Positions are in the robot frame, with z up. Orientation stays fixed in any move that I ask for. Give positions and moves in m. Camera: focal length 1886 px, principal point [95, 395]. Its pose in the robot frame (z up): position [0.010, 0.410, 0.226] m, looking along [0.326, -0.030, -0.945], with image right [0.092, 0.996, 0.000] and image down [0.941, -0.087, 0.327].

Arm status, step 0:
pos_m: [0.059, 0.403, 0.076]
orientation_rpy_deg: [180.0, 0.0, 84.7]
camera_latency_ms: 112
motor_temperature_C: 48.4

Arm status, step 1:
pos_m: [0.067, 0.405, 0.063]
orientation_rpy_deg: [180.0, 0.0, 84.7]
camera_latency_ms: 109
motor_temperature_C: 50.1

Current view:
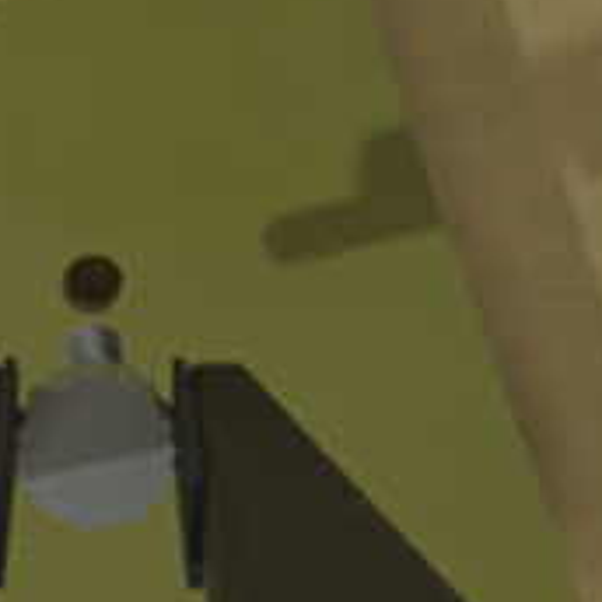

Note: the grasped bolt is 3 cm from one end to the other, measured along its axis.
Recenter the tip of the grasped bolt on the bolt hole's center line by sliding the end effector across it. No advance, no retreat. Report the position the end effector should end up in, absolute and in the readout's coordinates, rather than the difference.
[0.067, 0.405, 0.063]

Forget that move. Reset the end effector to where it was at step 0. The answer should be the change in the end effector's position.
[-0.008, -0.002, 0.013]
